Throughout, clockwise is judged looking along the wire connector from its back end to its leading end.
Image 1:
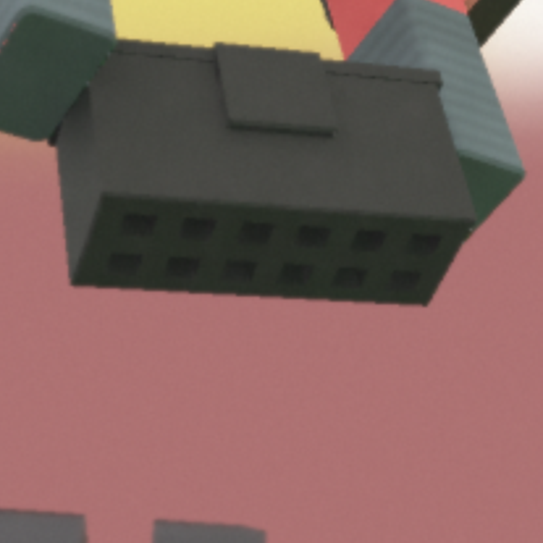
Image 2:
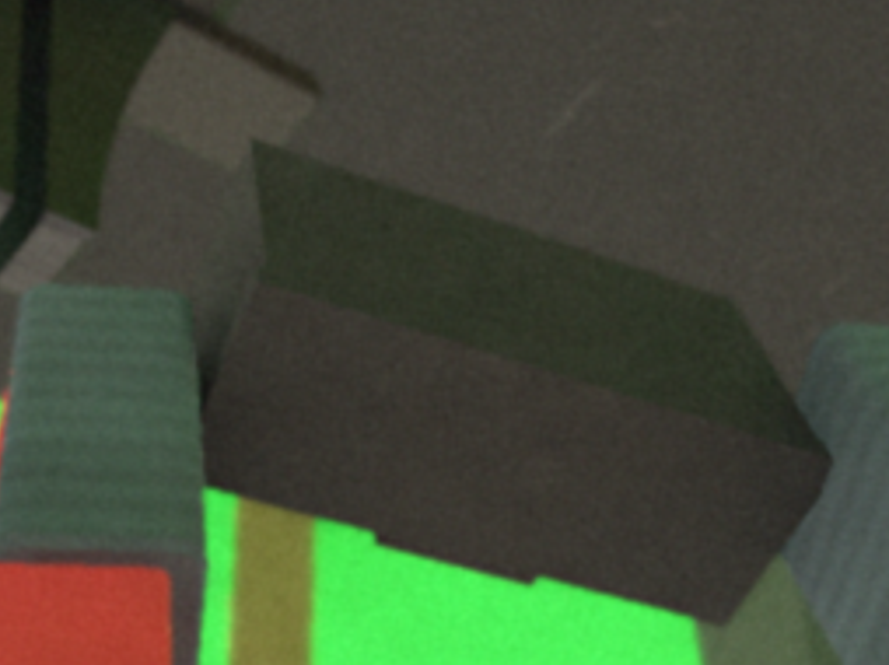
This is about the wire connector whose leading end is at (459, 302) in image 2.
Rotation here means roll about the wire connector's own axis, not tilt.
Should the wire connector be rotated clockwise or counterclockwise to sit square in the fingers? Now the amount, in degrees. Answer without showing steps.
16 degrees counterclockwise
